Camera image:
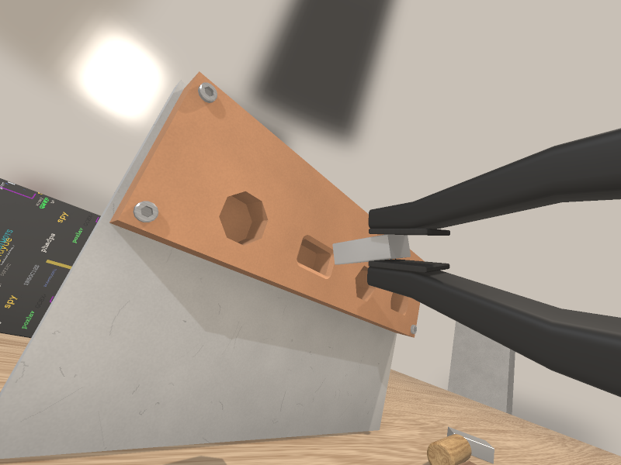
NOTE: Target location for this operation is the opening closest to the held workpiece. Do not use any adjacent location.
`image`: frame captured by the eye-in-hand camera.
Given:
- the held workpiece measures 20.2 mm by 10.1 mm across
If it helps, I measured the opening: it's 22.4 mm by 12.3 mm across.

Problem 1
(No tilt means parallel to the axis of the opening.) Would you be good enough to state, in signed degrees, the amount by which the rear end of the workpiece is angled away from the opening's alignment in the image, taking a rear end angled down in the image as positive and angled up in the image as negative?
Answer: -8°
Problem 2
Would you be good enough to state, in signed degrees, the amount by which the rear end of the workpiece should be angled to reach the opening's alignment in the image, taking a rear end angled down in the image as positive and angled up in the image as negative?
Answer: +8°
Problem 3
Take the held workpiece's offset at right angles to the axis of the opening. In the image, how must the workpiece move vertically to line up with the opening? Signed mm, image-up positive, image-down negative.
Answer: -3 mm
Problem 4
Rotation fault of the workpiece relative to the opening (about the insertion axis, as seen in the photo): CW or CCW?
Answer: CCW
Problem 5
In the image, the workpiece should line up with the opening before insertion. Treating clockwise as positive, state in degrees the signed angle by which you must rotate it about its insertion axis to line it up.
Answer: +23°
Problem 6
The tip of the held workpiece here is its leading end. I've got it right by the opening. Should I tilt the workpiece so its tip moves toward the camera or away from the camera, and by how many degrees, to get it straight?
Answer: Tip away from the camera, 4°
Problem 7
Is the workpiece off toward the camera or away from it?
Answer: away
